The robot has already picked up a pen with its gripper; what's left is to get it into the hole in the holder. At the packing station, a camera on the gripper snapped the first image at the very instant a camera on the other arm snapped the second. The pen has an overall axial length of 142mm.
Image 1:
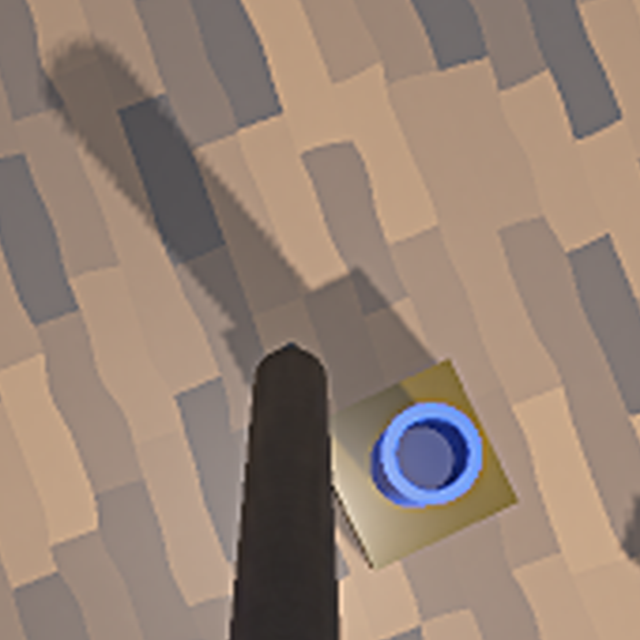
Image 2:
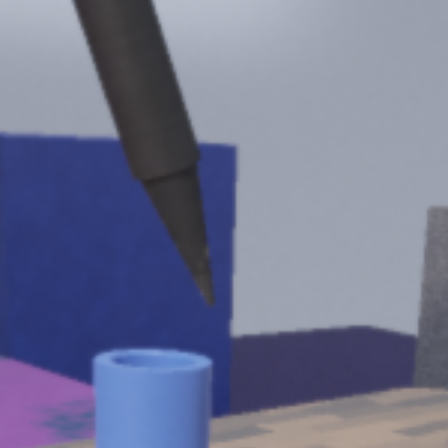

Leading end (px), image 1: (291, 344)
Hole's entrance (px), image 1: (431, 453)
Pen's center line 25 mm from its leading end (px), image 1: (290, 393)
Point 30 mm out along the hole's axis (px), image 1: (448, 443)
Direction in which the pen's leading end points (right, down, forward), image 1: [0.00, -0.27, 0.96]
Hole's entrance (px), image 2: (153, 360)
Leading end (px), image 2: (212, 305)
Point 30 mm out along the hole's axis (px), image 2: (156, 109)
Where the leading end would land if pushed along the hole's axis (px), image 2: (211, 331)
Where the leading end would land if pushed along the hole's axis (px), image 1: (291, 347)
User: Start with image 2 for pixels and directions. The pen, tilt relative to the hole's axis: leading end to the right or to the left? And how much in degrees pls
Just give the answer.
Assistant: 20° right
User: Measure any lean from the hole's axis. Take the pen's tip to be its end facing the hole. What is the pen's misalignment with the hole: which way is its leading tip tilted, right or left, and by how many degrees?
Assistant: Right, 20 degrees
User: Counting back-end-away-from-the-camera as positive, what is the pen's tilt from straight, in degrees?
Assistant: -7 degrees
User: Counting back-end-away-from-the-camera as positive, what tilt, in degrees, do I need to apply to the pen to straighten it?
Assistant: 7 degrees
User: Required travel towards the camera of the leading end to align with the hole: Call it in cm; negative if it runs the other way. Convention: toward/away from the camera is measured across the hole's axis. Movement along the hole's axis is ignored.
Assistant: +2.5
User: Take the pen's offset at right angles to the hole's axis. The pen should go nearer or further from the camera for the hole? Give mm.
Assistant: Nearer, 25 mm.
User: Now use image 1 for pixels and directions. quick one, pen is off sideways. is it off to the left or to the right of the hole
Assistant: to the left
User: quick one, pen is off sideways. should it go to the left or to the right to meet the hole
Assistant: to the right
